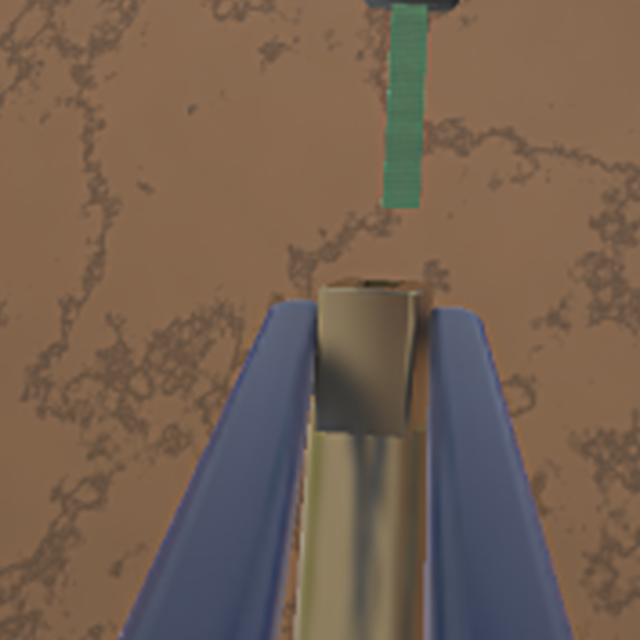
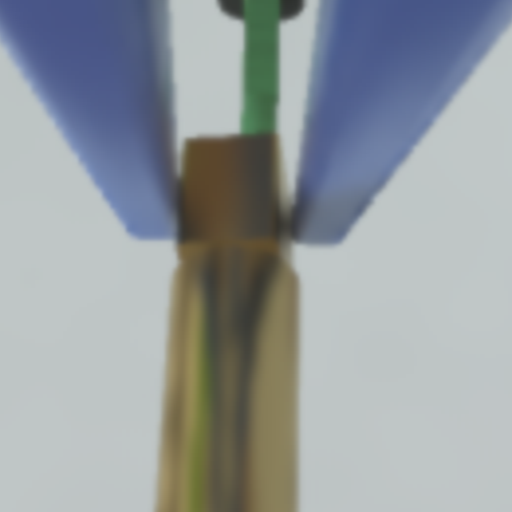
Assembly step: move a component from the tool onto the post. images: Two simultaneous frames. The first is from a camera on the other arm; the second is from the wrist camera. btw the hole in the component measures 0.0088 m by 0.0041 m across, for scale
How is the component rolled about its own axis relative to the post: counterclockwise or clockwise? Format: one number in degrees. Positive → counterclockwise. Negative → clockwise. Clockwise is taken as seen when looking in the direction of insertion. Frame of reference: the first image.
+9
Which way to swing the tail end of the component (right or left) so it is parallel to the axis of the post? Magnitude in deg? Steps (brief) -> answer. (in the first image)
Leading end at x=379, y=284
30 mm back along its center line: x=360, y=612
If it were straight, that would be at x=363, y=610
The difference has a component of 2.2 px left
At about 10.48 px/mm, that's 2.2 / 10.48 = 0.2 mm
Its tail end leans asin(0.2 / 30) = 0° that way
Answer: 0°
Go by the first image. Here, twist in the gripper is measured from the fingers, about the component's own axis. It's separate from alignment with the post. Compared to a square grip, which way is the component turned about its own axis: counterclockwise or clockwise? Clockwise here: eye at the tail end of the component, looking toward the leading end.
counterclockwise
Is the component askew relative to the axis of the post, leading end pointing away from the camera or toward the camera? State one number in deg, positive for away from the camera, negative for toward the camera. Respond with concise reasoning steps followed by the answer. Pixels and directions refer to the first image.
Leading end at x=379, y=284
30 mm back along its center line: x=360, y=612
If it were straight, that would be at x=363, y=610
The difference has a component of 2.3 px toward the camera
At about 3.15 px/mm, that's 2.3 / 3.15 = 0.7 mm
Its tail end leans asin(0.7 / 30) = 1° that way, so its leading end points away from the camera
Answer: +1
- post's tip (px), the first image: x=400, y=205
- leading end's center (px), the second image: x=240, y=179
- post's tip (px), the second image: x=259, y=120
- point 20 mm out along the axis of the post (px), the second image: x=255, y=282
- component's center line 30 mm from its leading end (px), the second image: x=229, y=444
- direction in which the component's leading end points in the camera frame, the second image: [0.01, -0.73, 0.68]
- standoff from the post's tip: 7.7 mm
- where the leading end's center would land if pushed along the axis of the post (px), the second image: x=241, y=119
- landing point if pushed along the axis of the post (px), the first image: x=383, y=205
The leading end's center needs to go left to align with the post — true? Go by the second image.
no
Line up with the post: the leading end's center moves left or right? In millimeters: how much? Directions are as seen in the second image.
right, 1.8 mm
